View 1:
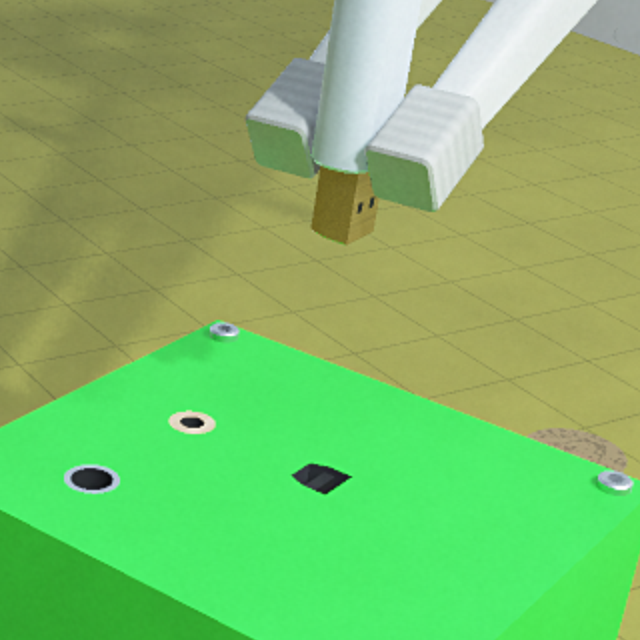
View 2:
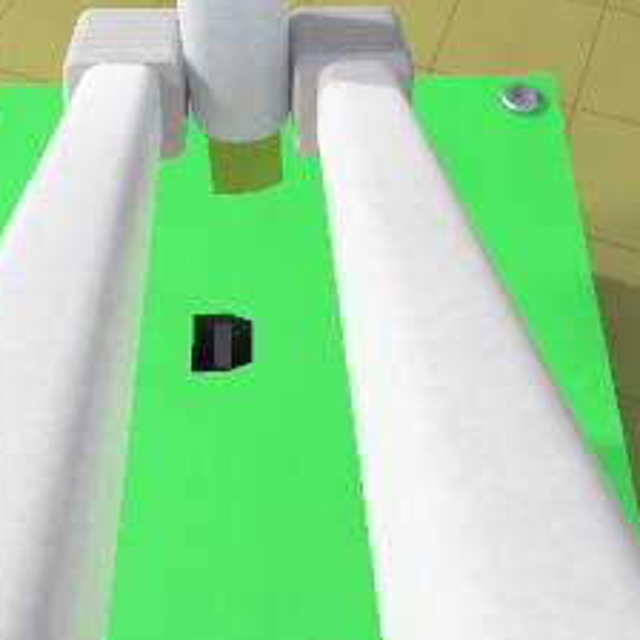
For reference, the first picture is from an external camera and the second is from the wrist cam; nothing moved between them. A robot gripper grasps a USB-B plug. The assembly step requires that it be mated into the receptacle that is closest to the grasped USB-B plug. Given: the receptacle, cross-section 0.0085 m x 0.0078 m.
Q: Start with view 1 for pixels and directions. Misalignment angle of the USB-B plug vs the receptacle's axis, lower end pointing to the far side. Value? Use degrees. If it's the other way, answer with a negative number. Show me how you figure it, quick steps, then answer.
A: Lower end at (339, 232)
30 mm back along its center line: (371, 41)
If it were straight, that would be at (366, 40)
The difference has a component of 0.6 px to the near side
At about 1.72 px/mm, that's 0.6 / 1.72 = 0.3 mm
Its upper end leans asin(0.3 / 30) = 1° that way, so its lower end points to the far side
Answer: +1
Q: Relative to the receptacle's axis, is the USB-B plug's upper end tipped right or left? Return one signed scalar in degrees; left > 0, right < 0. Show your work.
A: Lower end at (339, 232)
30 mm back along its center line: (371, 41)
If it were straight, that would be at (366, 40)
The difference has a component of 5.2 px right
At about 6.9 px/mm, that's 5.2 / 6.9 = 0.8 mm
Its upper end leans asin(0.8 / 30) = 2° that way, so its lower end points left
Answer: -2
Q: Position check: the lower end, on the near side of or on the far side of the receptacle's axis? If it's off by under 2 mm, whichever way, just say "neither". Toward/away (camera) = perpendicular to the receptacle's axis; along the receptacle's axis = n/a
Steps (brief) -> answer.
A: View 1: lower end at (339, 232), receptacle at (319, 477)
View 2: lower end at (248, 164), receptacle at (222, 342)
Let g be the gap along the axis, d the offset away from view 1's camera, and s the offset to the right in view 1
s ≈ -2.2 mm
In view 1 it looks 38.2 mm out along the axis: 0.87 g + 0.5 d = 38.2
In view 2 it looks 18.1 mm out along the axis: 0.52 g - 0.78 d - 0.36 s = 18.1
Solving: g = 41.0 mm, d = 5.1 mm
Answer: Far side
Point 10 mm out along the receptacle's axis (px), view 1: (327, 424)
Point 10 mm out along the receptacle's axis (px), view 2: (219, 299)
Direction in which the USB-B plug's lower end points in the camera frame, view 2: [0.03, 0.70, 0.72]
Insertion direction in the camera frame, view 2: [0.00, 0.70, 0.71]
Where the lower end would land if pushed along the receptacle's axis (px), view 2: (256, 364)
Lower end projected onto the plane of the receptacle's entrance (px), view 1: (308, 460)
